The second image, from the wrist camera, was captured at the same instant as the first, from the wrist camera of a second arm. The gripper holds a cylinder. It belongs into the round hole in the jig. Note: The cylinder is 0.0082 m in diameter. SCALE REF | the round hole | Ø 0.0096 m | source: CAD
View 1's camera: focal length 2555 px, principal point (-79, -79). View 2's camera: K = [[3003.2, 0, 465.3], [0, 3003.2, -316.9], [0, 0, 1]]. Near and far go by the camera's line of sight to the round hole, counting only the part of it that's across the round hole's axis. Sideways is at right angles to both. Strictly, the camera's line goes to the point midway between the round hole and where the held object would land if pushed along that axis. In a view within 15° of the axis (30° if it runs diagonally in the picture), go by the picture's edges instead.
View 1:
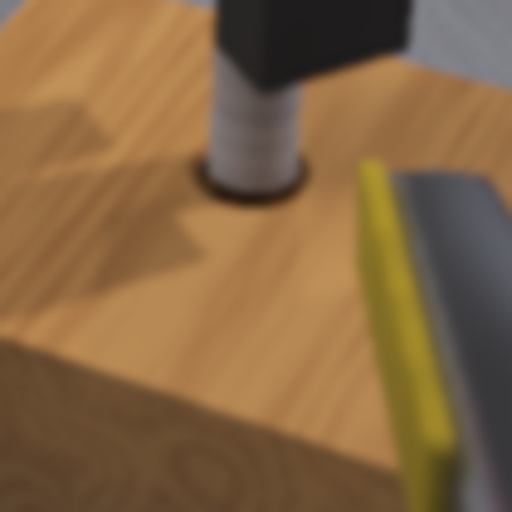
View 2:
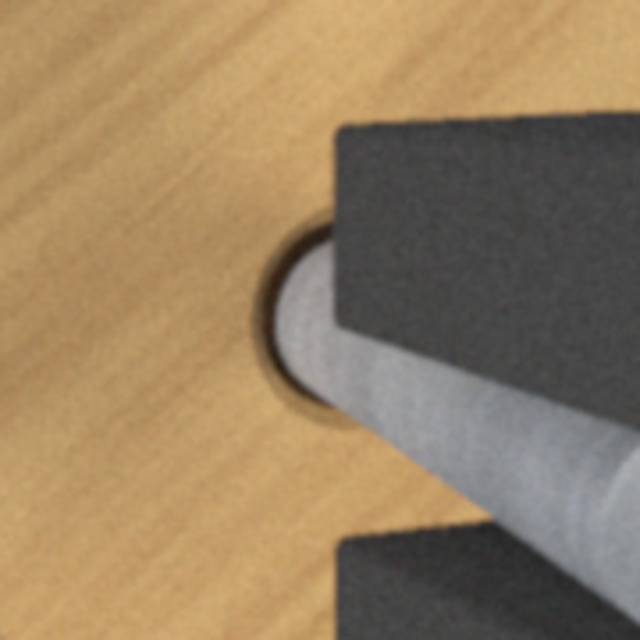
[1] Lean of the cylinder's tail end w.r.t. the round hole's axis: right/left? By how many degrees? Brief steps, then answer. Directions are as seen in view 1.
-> Leading end at (252, 166)
10 mm back along its center line: (257, 73)
If it were straight, that would be at (256, 79)
The difference has a component of 0.8 px right
At about 11.08 px/mm, that's 0.8 / 11.08 = 0.1 mm
Its tail end leans asin(0.1 / 10) = 1° that way, so its leading end points left
Answer: right, 1°
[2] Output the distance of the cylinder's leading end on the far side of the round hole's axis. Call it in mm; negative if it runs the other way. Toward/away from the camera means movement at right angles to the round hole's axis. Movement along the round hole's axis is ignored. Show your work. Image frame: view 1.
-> View 1: leading end at (252, 166), round hole at (250, 171)
View 2: leading end at (354, 317), round hole at (355, 315)
Let g be the gap along the axis, d the offset away from view 1's camera, and s the offset to the right in view 1
s ≈ 0.3 mm
In view 1 it looks 0.5 mm out along the axis: 0.79 g + 0.61 d = 0.5
In view 2 it looks 0.1 mm across the axis (down is positive): 0.98 d - 0.17 s = 0.1
Solving: g = 0.5 mm, d = 0.2 mm
Answer: 0.2
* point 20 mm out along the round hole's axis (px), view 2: (536, 376)
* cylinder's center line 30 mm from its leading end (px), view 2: (610, 476)
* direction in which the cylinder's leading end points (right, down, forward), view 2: [-0.38, -0.02, 0.92]
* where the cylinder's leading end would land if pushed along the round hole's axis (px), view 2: (350, 315)
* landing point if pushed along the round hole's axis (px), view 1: (252, 170)
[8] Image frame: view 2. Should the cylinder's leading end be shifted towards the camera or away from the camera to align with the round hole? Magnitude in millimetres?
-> away, 0.3 mm
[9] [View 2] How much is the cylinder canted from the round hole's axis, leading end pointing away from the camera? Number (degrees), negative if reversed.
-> 1
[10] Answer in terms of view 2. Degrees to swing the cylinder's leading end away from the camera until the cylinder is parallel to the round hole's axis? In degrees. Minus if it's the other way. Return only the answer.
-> -1
